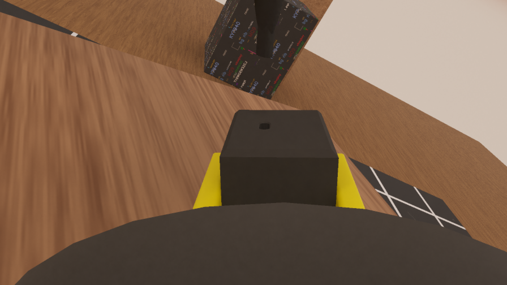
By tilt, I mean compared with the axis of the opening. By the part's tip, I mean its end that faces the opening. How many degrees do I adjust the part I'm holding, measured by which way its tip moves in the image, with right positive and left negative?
4°
